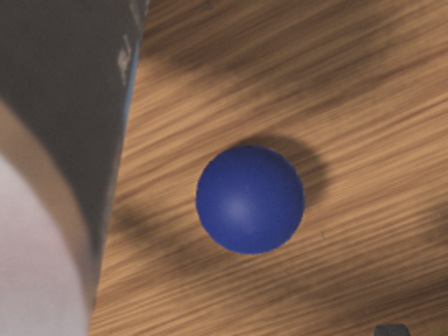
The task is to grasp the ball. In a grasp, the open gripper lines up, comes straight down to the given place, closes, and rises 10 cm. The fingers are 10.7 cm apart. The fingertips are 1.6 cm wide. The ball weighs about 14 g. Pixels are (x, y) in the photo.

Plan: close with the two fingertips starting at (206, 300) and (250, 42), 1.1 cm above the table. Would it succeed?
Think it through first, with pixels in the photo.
Way in: clear.
The fingers overlap it by 2.5 cm from their tips.
Width at the pads: 3.5 cm
Once gripped, the pads press on it head-on.
Weight: about 14 g
Center of mass: (249, 198), 0.7 cm horizontally from the middle of where it's gripped
The pads can hold that.
Answer: Yes
